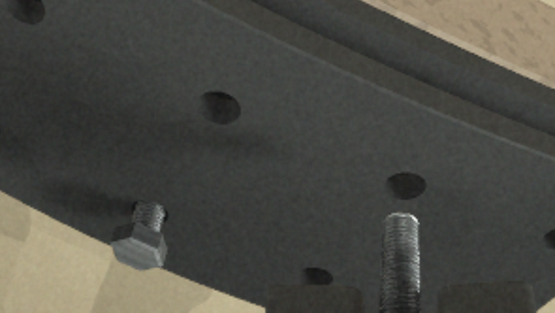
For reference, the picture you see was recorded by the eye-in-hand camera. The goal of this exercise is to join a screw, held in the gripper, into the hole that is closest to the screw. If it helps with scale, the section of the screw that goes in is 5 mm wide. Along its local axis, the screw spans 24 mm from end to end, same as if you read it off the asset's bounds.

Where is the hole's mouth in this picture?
[405, 186]
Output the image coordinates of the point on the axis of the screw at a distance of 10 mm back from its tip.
[400, 279]
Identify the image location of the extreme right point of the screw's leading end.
[418, 223]
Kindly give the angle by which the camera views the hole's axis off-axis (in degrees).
48°
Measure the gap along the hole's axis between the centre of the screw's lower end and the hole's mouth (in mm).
13 mm
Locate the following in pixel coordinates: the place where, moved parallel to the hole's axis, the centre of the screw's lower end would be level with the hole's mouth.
[398, 159]
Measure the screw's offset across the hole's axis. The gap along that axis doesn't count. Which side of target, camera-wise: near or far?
Near.
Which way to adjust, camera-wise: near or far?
Far.
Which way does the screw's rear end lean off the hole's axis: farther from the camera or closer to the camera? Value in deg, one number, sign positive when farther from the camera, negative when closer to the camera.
-4
